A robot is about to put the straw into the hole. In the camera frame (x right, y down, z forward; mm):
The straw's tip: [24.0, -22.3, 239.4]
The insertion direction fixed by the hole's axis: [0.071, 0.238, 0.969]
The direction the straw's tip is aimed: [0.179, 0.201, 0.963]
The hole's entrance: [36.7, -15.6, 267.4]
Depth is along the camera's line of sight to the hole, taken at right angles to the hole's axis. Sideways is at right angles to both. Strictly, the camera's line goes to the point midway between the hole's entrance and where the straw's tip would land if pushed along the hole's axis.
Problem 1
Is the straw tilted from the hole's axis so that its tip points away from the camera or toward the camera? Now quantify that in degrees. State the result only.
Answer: away, 3.0 deg

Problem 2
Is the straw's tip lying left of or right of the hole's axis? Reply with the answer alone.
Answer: left

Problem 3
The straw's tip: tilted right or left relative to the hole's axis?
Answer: right

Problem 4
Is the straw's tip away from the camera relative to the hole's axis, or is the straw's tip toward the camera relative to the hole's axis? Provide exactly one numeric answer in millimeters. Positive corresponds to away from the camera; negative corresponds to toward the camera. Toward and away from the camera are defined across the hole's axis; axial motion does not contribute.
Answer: -1.9
